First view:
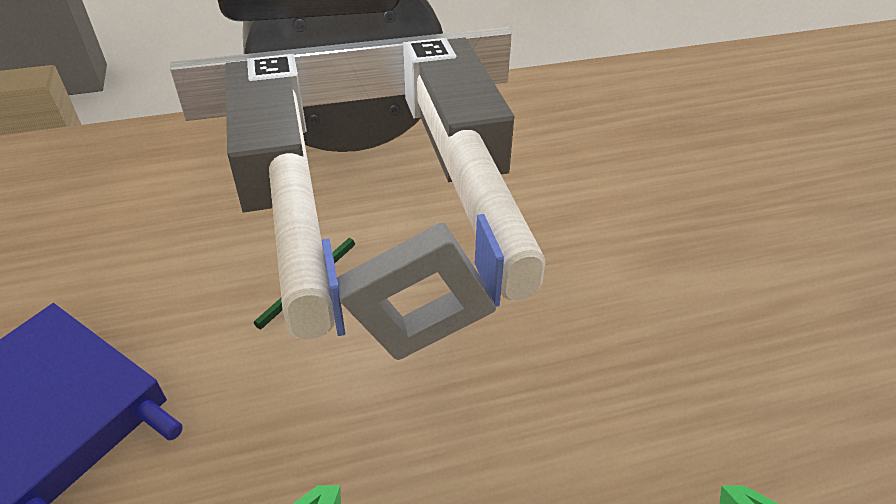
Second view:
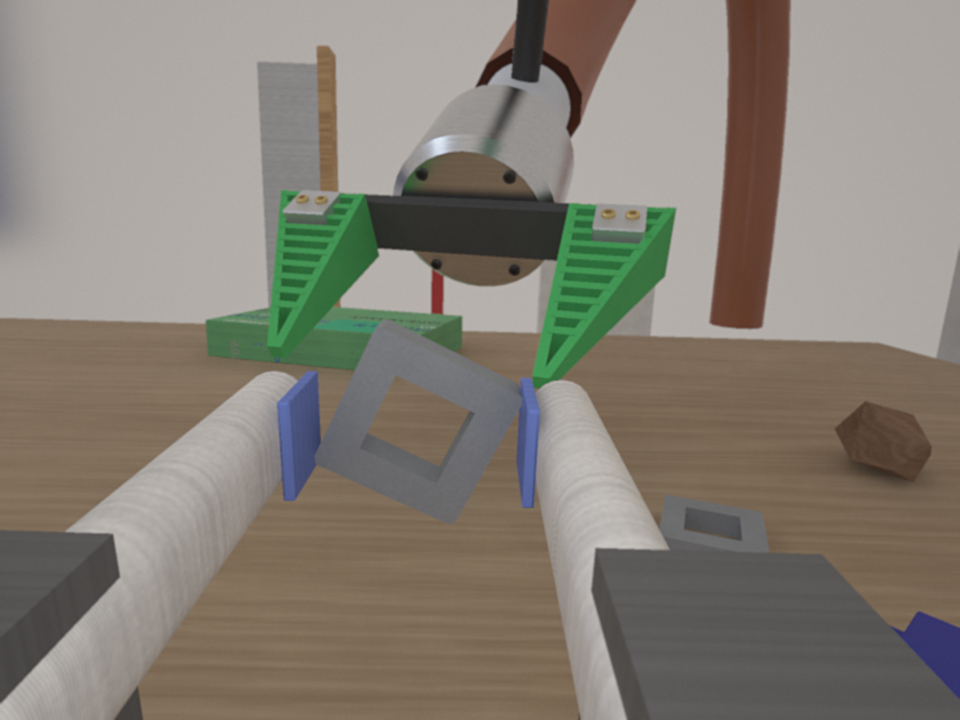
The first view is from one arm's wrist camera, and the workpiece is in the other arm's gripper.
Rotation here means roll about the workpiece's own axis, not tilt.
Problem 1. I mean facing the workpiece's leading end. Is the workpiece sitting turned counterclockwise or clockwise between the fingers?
counterclockwise
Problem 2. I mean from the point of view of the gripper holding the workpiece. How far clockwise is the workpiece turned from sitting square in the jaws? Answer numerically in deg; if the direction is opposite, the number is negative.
25
